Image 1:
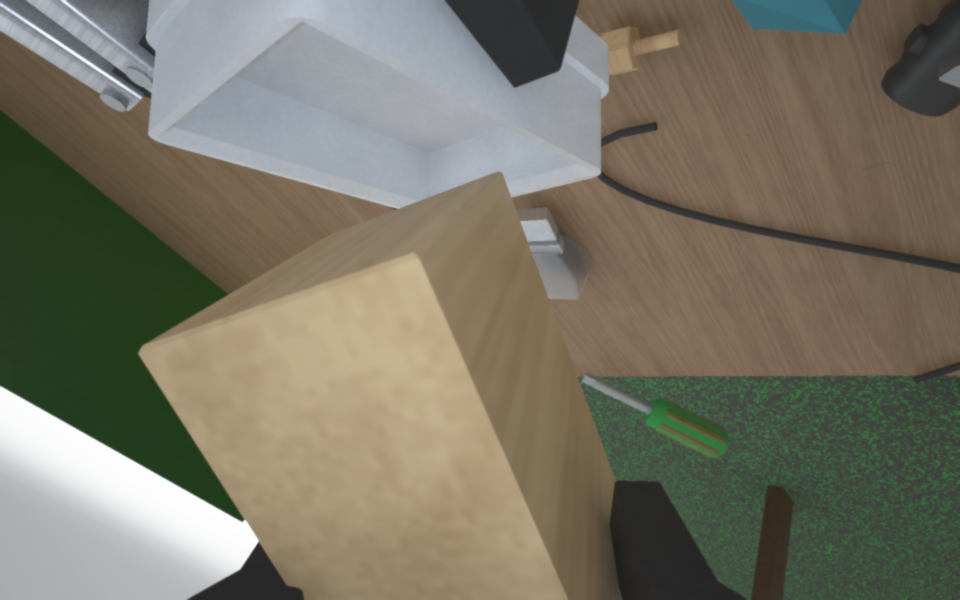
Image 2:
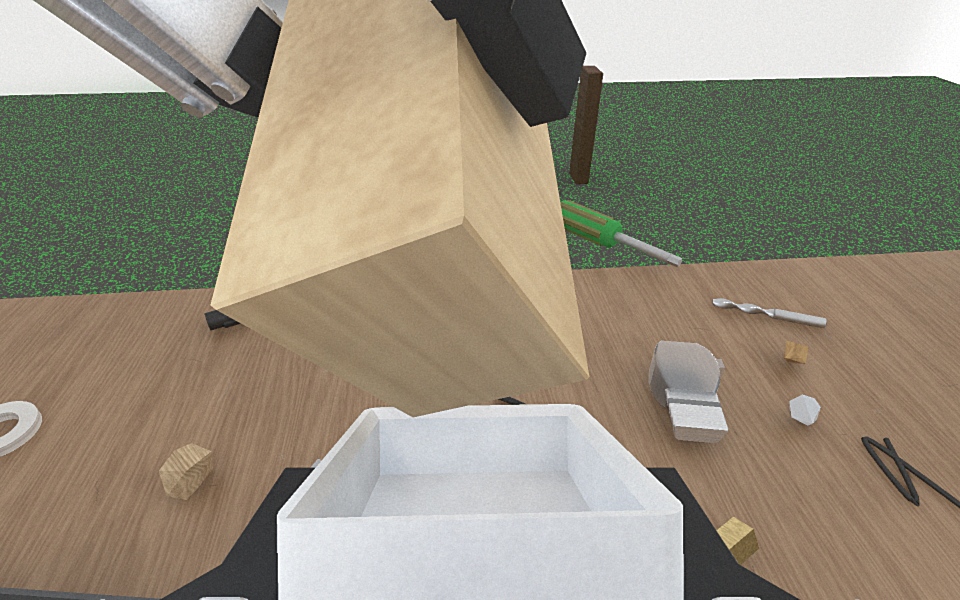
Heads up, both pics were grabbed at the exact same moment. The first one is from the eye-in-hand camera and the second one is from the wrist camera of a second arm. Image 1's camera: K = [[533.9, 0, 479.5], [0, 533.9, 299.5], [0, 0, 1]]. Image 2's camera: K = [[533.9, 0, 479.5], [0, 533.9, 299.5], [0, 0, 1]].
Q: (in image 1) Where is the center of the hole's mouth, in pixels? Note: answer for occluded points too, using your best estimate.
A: [390, 157]

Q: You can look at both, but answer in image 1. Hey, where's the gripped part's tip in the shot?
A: [357, 240]

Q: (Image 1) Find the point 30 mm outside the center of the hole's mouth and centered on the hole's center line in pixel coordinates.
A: [383, 327]

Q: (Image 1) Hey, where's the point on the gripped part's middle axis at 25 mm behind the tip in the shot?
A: [424, 382]

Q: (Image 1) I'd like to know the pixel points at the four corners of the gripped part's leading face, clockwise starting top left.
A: [142, 345], [331, 234], [497, 171], [413, 252]

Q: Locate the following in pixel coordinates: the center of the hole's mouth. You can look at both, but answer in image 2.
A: [476, 443]

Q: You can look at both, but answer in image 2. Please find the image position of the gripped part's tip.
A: [429, 350]

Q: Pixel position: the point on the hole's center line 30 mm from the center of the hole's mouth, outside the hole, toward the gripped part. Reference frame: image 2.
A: [474, 273]

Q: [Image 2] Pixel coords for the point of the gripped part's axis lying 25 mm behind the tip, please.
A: [430, 225]

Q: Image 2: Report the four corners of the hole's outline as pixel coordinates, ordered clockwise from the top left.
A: [379, 410], [567, 407], [653, 503], [307, 511]

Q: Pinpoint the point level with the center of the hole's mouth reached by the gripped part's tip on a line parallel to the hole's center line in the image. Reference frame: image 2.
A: [431, 464]

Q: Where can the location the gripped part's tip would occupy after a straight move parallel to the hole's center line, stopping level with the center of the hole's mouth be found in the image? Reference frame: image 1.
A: [363, 124]

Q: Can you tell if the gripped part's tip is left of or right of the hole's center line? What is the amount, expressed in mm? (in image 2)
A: 8 mm left

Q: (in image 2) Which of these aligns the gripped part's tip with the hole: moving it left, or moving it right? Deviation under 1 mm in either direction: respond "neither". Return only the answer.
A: Right

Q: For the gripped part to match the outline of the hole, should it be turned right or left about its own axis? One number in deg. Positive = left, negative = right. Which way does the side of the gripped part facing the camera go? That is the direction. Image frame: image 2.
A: -26

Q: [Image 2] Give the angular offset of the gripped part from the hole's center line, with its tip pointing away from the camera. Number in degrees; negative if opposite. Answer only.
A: -33

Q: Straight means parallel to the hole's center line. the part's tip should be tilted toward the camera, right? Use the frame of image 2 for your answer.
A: no

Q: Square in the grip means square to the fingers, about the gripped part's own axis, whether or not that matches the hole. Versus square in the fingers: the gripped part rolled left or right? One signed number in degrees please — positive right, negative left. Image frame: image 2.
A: 11

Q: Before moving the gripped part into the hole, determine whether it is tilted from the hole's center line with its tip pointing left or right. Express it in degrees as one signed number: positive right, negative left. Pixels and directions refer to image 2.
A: 1

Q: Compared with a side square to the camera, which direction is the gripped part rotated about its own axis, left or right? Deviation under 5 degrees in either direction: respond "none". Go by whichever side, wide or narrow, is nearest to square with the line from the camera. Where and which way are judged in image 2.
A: Left

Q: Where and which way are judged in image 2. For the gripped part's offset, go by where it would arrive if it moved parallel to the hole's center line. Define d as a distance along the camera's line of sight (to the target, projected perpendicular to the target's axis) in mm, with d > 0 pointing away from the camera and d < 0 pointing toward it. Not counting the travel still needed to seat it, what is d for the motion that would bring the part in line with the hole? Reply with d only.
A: 11

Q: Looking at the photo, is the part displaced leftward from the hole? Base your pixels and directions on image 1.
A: Yes

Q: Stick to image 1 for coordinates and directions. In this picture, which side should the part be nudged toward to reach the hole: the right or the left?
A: It should be nudged toward the right.
